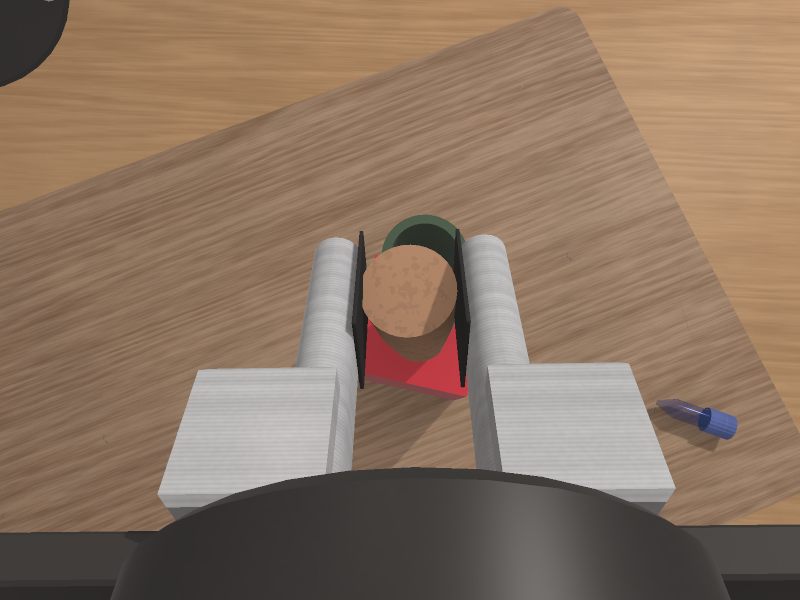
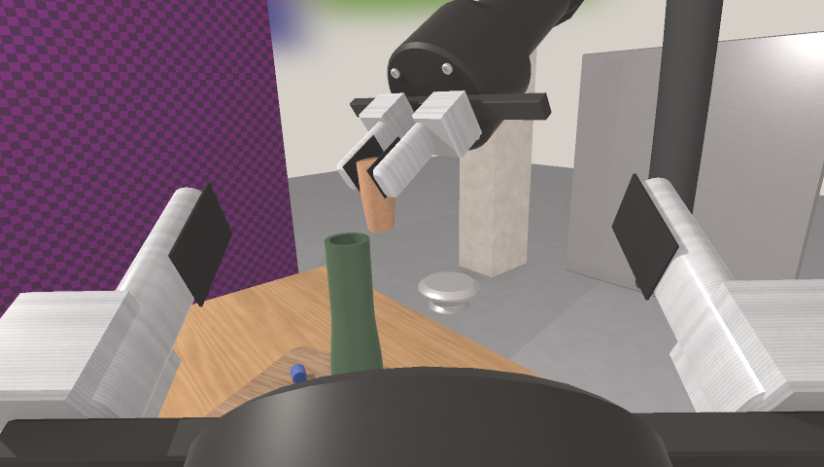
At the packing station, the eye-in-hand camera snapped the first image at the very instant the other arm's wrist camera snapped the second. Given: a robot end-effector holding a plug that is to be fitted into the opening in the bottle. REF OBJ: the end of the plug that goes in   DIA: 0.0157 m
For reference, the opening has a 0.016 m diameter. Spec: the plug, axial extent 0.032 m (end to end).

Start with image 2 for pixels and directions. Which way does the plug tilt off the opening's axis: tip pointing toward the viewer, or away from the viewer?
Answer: away
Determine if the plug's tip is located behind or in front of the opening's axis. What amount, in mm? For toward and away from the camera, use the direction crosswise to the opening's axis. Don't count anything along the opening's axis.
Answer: behind, 10.0 mm
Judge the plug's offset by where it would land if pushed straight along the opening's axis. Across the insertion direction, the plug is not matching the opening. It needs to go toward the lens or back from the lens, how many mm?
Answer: Toward the lens, 10.0 mm.
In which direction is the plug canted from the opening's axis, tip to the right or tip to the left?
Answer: right
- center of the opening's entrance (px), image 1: (424, 255)
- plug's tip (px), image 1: (418, 334)
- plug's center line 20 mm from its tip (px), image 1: (412, 309)
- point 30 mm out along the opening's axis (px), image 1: (428, 209)
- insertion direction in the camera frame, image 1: [0.02, 0.20, 0.98]
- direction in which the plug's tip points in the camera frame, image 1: [0.09, 0.30, 0.95]
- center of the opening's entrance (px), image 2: (347, 239)
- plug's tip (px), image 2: (381, 226)
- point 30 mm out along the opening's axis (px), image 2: (341, 173)
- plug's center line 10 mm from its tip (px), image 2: (379, 207)
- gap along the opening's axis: 1.8 mm
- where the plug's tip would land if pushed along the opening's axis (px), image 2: (381, 230)
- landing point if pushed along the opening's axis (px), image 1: (418, 335)
